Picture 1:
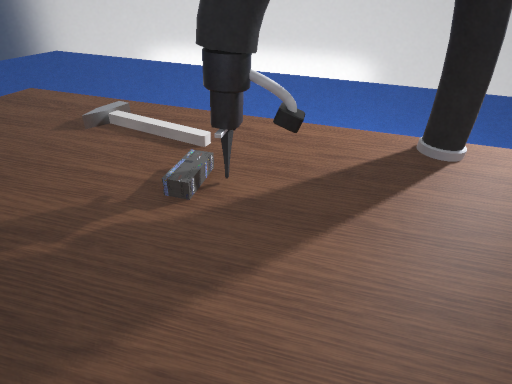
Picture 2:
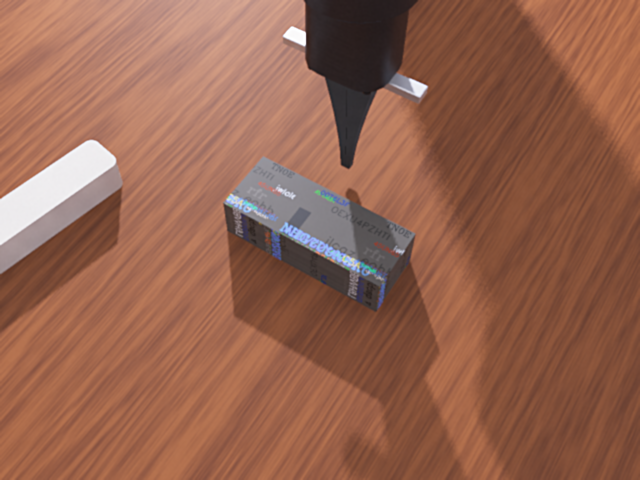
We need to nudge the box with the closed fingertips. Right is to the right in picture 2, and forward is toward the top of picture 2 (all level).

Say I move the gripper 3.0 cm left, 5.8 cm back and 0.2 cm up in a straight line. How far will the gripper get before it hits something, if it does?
About 3.4 cm
